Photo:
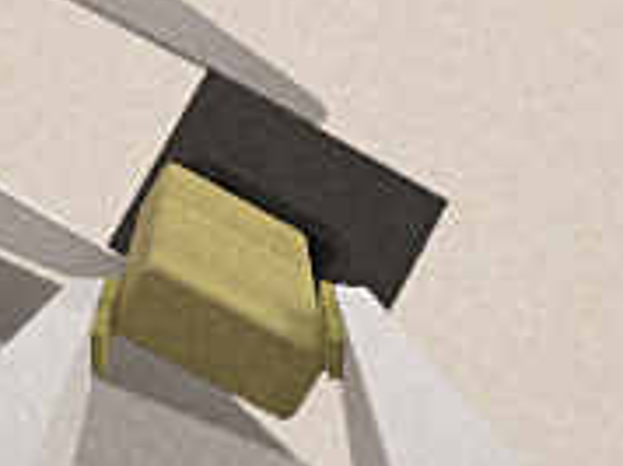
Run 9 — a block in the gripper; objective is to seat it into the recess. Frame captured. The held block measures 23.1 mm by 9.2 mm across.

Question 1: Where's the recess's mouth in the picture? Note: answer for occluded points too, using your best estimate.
(250, 239)
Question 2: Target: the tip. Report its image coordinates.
(223, 224)
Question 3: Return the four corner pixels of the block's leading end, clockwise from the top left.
(169, 162), (304, 236), (275, 284), (141, 211)
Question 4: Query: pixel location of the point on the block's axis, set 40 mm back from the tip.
(219, 341)
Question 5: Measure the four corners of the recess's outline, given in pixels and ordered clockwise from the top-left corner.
(195, 166), (342, 249), (306, 314), (158, 230)
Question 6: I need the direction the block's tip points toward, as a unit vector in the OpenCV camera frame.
[-0.02, -0.21, 0.98]
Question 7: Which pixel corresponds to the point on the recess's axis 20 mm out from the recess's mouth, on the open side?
(253, 241)
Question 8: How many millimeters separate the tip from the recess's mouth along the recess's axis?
Unclear from nearly end-on: about 0 to 6 mm. A look from the side would settle it.
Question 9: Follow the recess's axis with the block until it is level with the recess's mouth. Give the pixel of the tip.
(223, 224)
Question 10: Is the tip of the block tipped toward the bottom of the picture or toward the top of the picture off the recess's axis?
Up
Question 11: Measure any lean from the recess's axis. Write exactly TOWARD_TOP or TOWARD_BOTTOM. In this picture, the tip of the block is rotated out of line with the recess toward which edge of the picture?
TOWARD_TOP
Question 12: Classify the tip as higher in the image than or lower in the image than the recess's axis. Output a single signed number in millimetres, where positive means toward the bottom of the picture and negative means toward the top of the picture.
-2.2
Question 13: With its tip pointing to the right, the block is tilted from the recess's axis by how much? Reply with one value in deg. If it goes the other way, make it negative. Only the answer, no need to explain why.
0
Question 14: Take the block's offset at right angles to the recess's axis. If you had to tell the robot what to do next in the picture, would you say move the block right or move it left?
I'd say move it right.
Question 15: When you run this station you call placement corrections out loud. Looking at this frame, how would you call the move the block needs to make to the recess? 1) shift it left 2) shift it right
2
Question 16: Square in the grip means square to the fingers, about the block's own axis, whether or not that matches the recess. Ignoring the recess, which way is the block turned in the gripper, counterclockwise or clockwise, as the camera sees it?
It's turned clockwise in the gripper.
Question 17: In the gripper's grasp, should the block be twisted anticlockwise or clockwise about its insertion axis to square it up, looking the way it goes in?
Anticlockwise
